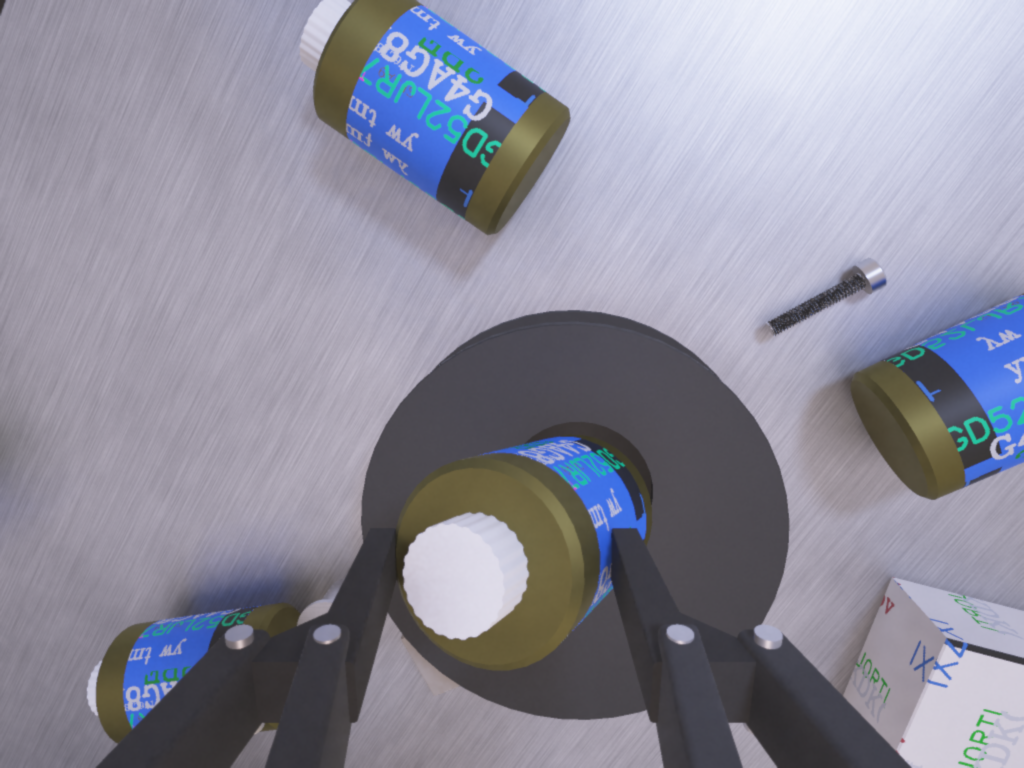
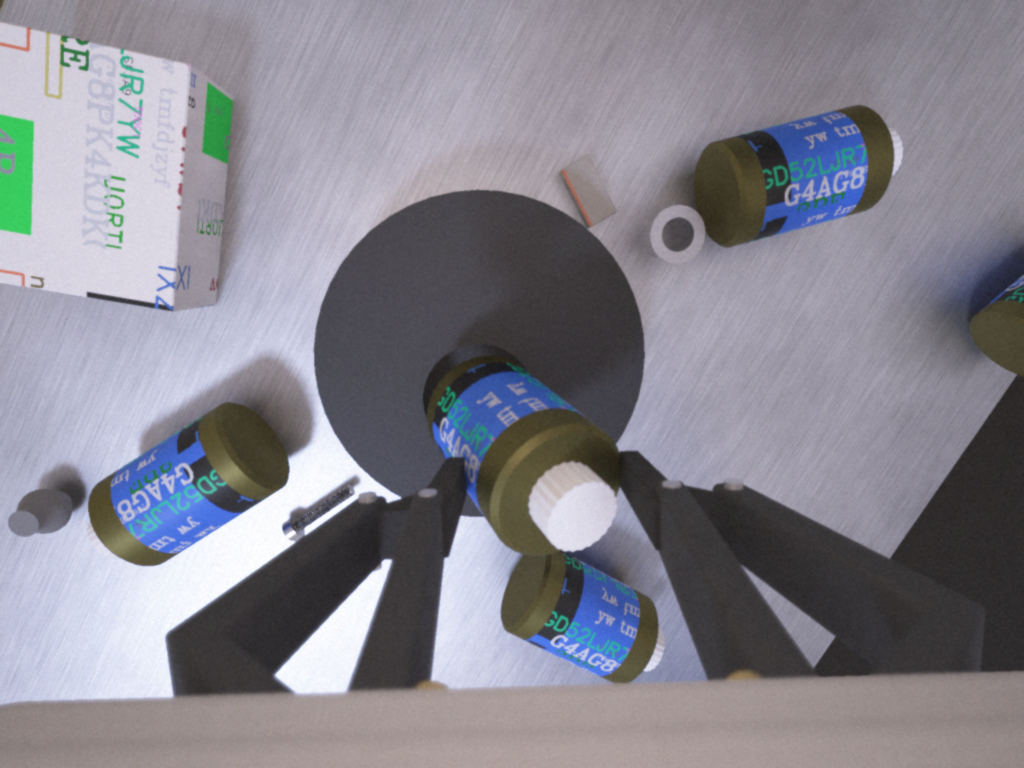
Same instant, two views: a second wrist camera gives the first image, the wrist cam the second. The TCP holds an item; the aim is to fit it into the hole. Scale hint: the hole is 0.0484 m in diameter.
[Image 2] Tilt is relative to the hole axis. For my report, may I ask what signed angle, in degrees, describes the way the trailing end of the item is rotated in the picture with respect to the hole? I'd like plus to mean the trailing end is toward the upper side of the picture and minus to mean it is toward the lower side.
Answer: -10°
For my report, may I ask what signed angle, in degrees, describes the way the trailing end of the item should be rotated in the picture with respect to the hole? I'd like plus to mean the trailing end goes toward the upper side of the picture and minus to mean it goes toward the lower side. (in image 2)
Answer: +10°
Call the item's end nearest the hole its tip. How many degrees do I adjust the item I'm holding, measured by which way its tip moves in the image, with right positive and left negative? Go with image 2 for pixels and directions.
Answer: 19°
